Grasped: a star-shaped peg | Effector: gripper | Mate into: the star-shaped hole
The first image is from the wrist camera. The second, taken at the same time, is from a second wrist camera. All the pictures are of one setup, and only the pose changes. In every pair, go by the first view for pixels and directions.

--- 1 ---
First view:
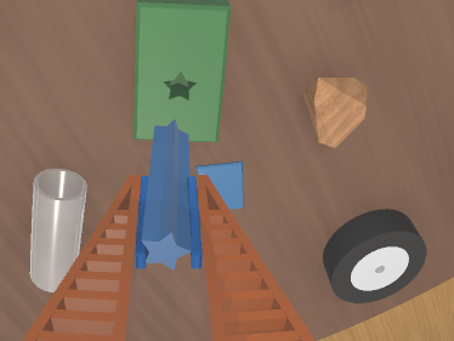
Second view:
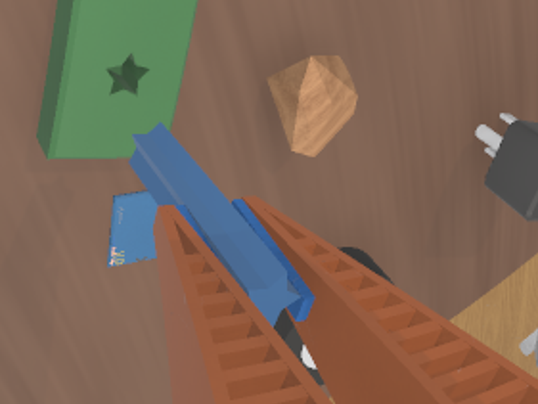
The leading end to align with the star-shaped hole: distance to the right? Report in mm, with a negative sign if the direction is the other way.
+3.5
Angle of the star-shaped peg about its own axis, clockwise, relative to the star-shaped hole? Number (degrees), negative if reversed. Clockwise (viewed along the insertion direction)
+12
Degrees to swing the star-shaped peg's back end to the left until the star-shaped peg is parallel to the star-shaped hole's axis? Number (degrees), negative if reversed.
-1
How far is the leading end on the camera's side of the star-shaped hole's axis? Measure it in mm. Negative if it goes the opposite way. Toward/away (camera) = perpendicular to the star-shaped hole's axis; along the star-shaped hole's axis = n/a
-4.1
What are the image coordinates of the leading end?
[170, 134]
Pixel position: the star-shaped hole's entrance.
[179, 87]

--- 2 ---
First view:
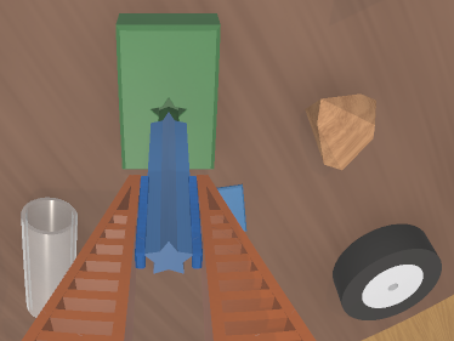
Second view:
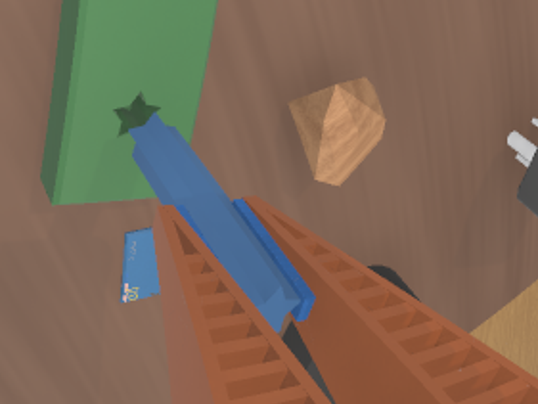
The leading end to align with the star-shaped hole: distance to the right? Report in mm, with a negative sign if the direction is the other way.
0.0
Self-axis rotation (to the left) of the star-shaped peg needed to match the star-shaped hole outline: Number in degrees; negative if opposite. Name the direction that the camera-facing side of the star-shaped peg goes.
0
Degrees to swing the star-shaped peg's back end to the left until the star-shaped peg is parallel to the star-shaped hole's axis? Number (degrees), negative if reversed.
0
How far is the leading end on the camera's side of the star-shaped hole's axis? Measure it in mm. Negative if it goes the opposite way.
0.0
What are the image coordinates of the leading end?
[168, 127]
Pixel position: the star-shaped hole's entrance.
[168, 114]
